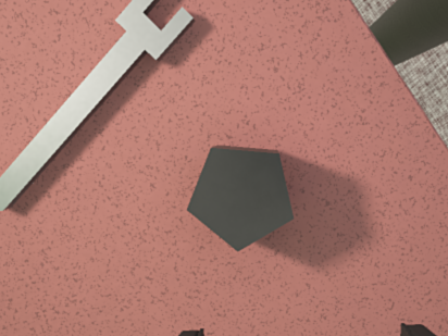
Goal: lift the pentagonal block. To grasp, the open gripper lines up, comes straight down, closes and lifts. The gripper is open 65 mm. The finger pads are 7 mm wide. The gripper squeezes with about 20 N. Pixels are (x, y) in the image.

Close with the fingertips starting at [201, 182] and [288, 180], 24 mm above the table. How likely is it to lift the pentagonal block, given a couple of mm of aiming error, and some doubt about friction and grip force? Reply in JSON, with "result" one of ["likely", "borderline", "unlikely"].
{"result": "borderline"}
